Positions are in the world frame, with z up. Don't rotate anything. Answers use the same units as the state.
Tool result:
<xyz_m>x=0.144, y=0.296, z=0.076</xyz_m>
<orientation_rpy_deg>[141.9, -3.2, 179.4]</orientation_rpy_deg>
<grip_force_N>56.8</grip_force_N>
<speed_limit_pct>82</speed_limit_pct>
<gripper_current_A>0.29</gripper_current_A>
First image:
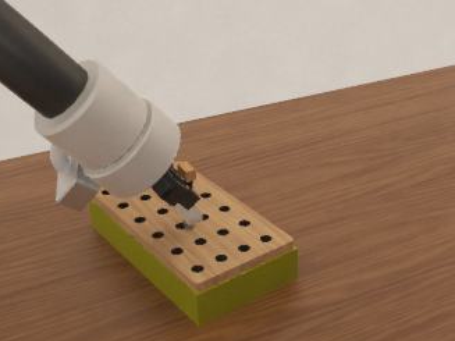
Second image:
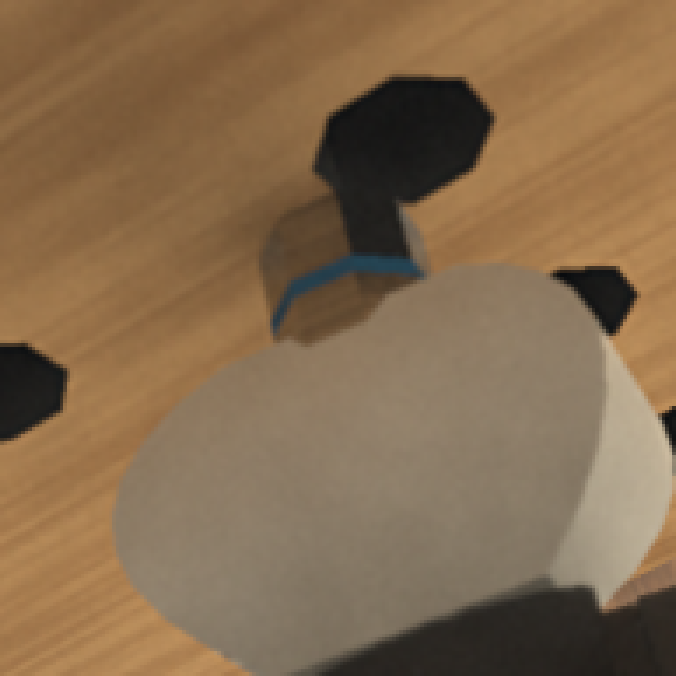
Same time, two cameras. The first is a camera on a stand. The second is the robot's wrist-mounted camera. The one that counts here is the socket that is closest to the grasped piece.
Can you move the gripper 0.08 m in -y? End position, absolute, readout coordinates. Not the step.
x=0.144, y=0.216, z=0.076
